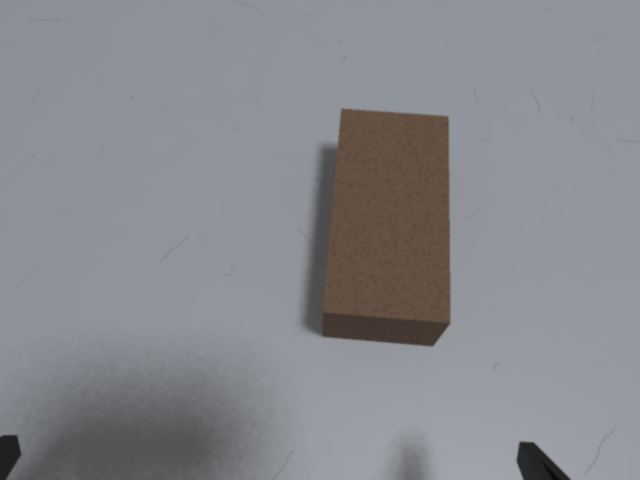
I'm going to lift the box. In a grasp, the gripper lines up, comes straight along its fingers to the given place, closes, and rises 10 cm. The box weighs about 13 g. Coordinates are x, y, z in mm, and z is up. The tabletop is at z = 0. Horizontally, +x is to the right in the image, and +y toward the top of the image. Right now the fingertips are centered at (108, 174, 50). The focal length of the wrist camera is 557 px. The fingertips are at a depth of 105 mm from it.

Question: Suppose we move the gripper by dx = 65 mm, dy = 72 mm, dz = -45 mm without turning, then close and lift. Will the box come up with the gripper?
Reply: No.
